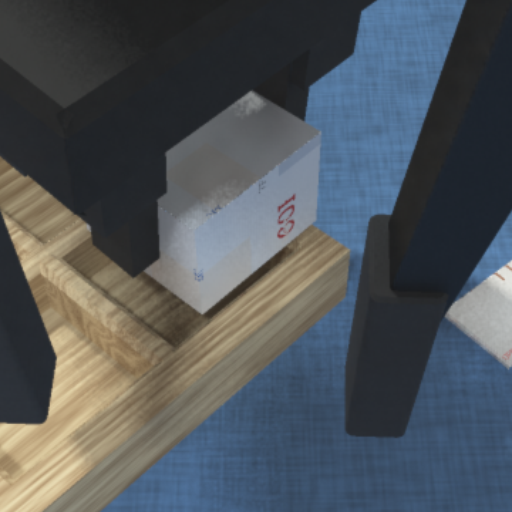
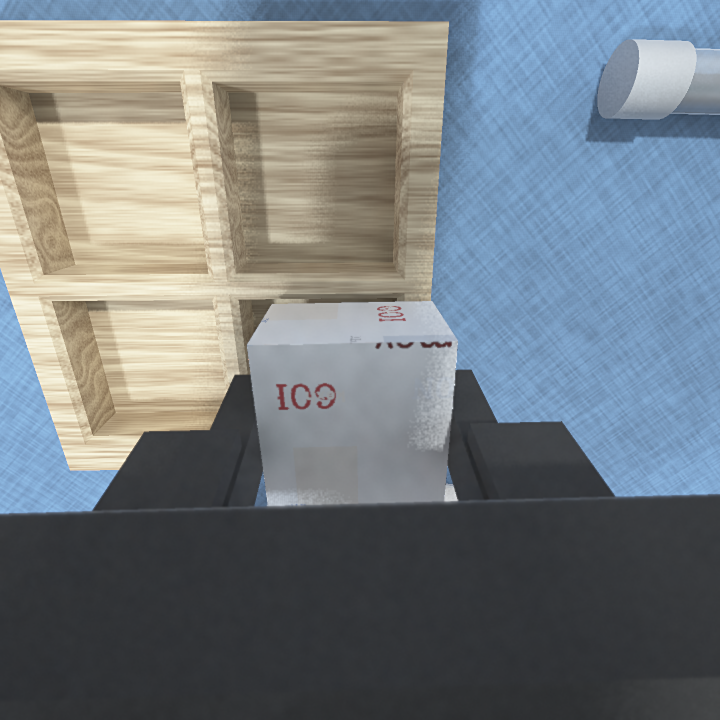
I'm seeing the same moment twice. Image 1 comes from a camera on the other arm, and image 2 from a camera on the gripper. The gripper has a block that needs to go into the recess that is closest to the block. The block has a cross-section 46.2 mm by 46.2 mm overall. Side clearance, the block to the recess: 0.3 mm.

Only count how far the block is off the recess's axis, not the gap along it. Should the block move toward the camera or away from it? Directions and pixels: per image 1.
toward
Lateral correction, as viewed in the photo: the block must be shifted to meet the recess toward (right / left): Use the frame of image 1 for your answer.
Left
